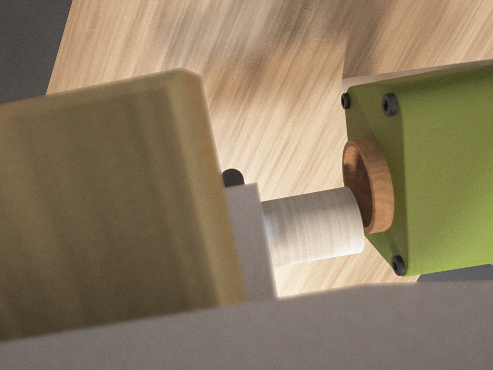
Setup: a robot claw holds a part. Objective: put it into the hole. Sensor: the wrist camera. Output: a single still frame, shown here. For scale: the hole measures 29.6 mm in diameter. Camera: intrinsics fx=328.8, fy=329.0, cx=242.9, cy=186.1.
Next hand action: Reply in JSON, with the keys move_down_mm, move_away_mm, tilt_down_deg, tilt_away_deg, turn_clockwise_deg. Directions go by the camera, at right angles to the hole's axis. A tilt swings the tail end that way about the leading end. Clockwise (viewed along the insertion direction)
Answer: {"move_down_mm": -11.7, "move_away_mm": -13.8, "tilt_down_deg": 0, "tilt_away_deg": -1, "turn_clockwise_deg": 0}

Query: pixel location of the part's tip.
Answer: [352, 219]

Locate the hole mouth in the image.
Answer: [356, 186]

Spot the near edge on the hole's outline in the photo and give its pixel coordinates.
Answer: [369, 182]

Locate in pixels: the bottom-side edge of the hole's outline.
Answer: [365, 227]

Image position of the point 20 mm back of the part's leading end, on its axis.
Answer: [302, 227]

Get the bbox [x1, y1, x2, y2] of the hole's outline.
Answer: [343, 146, 372, 227]

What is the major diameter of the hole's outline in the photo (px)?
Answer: 82 px

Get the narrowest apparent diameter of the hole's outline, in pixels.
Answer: 25 px

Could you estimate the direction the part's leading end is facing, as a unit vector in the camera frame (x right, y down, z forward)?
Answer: [0.98, -0.18, -0.05]

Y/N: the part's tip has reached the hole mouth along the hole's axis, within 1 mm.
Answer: yes

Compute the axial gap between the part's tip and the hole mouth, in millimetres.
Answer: 0.3 mm

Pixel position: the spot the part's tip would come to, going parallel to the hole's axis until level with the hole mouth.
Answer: [352, 219]

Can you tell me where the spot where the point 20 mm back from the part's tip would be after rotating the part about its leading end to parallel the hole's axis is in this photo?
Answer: [302, 227]
